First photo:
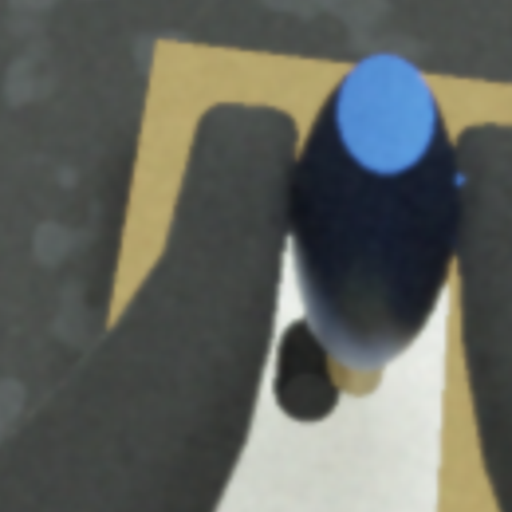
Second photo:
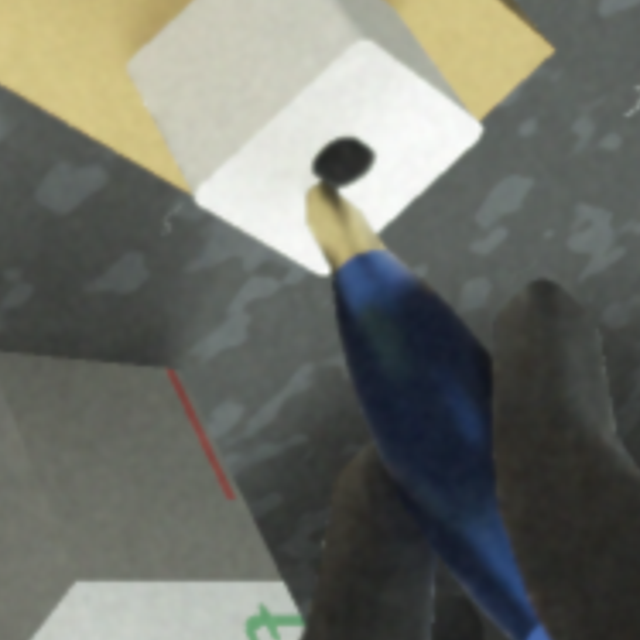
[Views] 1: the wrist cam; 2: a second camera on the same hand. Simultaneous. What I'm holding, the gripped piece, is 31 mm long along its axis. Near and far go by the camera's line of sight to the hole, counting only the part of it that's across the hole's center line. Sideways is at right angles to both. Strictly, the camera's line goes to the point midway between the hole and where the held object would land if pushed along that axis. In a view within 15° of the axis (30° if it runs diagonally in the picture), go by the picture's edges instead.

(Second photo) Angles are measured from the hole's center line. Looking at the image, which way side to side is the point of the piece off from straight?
Right
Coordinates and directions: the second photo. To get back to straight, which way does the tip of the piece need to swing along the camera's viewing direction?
Toward the camera
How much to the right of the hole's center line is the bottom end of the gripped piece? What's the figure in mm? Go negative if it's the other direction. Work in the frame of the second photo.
-2
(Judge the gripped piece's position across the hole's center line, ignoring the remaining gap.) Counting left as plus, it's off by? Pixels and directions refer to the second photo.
2 mm
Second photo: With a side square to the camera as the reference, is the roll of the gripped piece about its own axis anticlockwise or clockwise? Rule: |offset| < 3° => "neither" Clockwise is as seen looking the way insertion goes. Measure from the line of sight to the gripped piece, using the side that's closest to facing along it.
anticlockwise
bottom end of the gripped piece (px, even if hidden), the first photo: (356, 362)
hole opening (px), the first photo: (308, 368)
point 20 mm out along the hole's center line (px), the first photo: (315, 194)
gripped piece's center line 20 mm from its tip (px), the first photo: (373, 215)
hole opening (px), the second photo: (344, 162)
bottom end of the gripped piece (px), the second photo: (321, 194)
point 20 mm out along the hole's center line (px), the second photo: (505, 415)
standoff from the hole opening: 0 mm
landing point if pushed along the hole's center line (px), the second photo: (320, 192)
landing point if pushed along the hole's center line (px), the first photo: (355, 364)
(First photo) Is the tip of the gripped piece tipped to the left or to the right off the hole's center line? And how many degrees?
1° left
